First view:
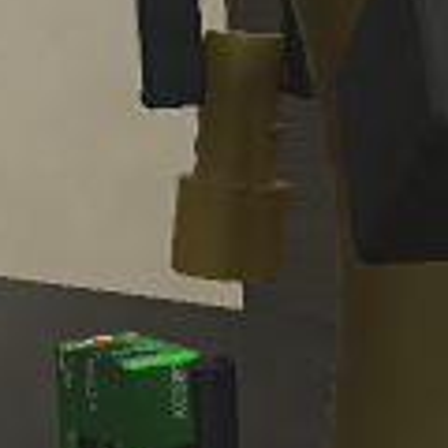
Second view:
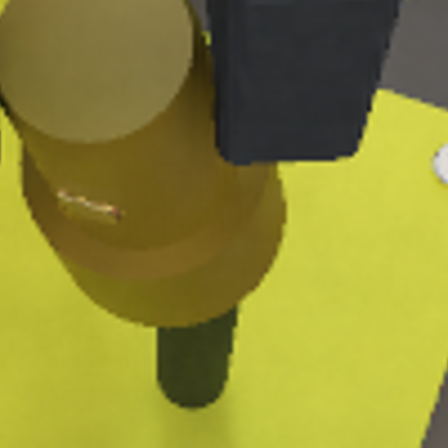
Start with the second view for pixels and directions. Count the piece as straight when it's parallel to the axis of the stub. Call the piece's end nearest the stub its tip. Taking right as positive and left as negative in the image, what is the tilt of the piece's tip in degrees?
8°

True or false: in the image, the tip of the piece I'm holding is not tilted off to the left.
True

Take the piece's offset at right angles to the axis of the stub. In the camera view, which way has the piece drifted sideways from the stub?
To the left

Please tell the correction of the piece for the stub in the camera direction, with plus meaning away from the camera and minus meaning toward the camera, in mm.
+2.9 mm
